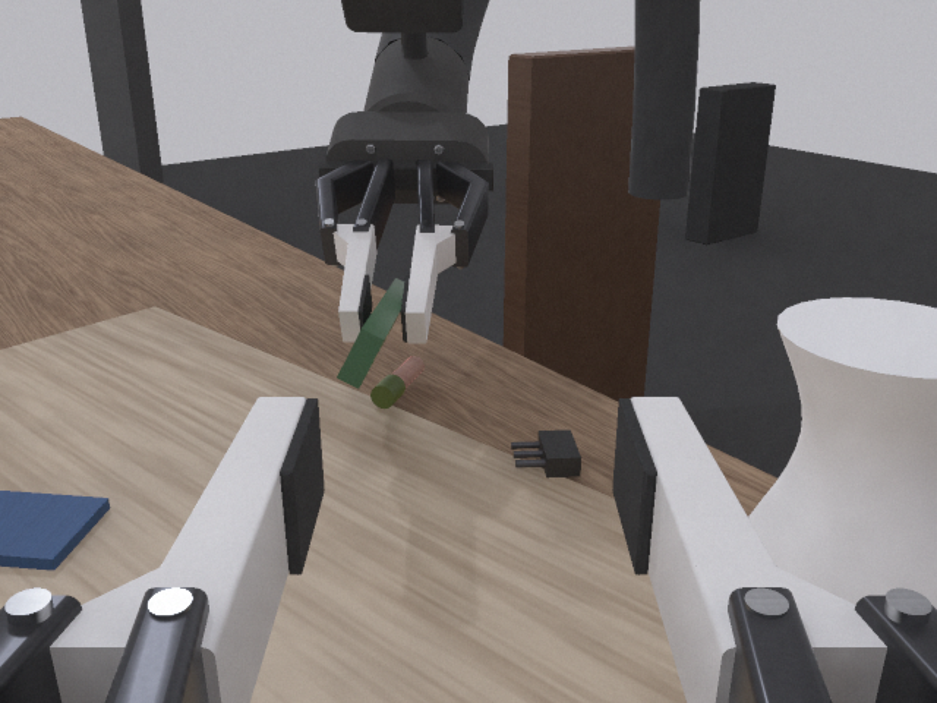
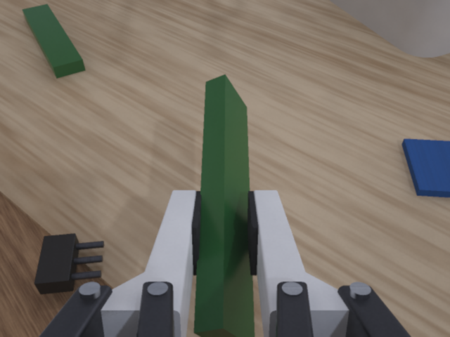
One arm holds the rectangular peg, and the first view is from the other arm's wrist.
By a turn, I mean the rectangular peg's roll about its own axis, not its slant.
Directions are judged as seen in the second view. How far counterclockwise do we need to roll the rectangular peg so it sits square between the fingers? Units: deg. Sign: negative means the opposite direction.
-27
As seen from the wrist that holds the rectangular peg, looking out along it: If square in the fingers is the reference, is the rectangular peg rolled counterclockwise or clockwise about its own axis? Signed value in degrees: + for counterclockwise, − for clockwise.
27
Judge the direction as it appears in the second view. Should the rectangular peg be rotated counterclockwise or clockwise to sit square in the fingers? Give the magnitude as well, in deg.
27 degrees clockwise
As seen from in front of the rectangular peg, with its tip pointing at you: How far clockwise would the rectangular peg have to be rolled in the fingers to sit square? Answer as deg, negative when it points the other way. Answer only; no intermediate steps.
-27
